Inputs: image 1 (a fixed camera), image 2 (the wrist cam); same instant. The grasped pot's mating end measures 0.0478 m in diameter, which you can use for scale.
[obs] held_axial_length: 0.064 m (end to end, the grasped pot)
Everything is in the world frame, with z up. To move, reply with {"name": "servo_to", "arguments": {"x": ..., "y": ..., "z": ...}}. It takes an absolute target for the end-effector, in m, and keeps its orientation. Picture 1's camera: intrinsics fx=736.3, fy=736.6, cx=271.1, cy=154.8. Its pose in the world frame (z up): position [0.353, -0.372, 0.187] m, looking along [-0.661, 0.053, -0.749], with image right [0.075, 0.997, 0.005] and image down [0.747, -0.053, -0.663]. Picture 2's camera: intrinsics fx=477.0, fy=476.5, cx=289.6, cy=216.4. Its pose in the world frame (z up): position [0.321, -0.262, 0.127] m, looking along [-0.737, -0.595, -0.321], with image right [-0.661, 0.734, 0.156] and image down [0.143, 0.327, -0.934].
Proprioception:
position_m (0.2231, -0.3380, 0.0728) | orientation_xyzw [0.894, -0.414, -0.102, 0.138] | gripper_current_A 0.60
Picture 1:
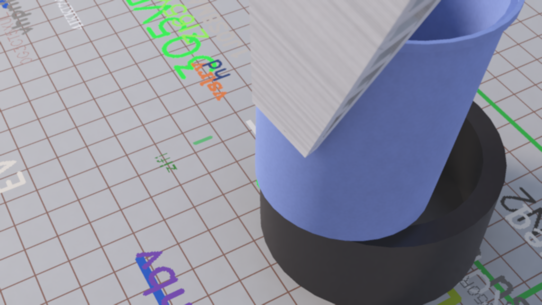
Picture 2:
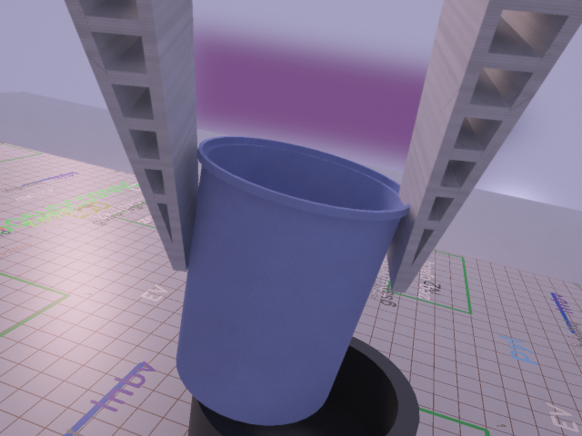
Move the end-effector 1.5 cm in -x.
{"name": "servo_to", "arguments": {"x": 0.2081, "y": -0.3380, "z": 0.0728}}
